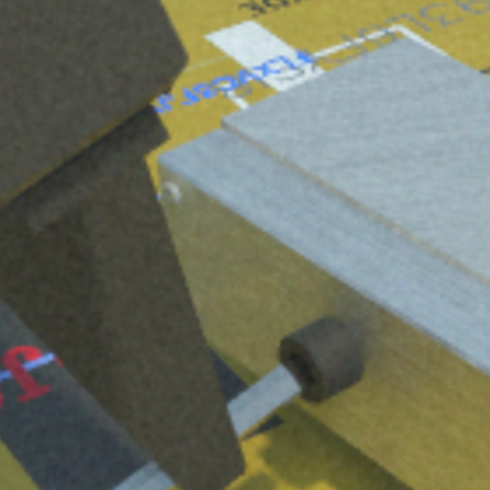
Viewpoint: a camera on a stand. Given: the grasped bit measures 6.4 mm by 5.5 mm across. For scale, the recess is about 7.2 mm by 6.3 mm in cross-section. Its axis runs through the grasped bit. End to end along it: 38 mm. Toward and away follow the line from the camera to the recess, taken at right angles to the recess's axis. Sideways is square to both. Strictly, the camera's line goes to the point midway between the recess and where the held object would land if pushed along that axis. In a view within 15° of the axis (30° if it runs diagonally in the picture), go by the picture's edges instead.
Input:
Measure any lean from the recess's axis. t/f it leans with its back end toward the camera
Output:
false

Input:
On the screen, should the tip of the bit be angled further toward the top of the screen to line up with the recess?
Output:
No
